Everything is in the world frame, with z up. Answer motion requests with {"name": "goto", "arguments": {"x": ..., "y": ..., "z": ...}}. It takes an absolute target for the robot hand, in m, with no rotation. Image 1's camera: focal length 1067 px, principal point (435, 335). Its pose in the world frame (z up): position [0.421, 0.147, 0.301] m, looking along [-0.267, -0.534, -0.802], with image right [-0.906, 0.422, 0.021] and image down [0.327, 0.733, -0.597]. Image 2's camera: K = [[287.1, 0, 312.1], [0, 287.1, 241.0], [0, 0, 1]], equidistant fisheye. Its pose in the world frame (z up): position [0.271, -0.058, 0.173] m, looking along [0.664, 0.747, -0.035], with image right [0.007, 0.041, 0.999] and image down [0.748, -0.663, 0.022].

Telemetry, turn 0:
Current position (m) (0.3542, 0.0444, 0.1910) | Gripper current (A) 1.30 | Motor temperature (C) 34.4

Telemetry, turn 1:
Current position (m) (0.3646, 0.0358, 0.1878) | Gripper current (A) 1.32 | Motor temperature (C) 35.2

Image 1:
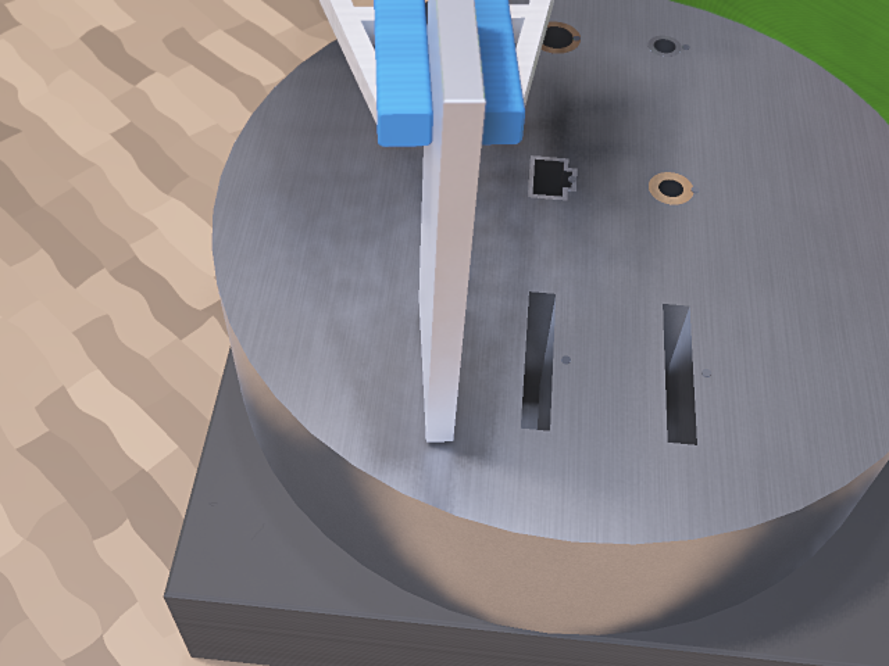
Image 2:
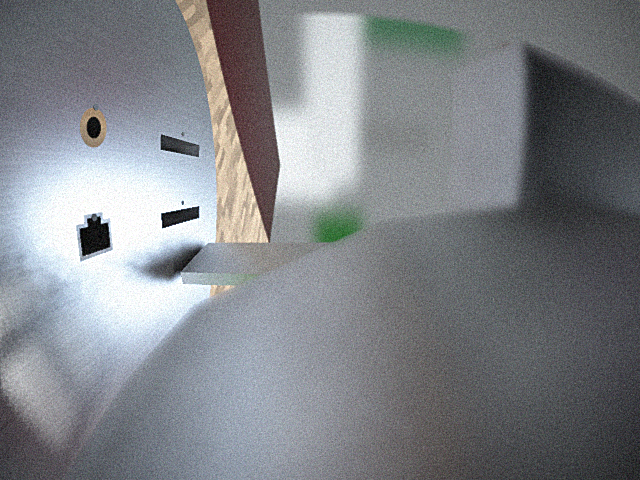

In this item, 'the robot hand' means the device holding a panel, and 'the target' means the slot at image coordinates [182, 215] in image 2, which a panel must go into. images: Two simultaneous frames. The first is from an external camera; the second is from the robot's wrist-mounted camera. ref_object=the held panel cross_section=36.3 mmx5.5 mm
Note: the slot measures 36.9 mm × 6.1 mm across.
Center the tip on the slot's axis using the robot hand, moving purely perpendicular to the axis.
{"name": "goto", "arguments": {"x": 0.3421, "y": 0.0415, "z": 0.1878}}
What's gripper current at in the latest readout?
1.32 A
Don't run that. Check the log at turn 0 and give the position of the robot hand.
(0.3542, 0.0444, 0.1910)
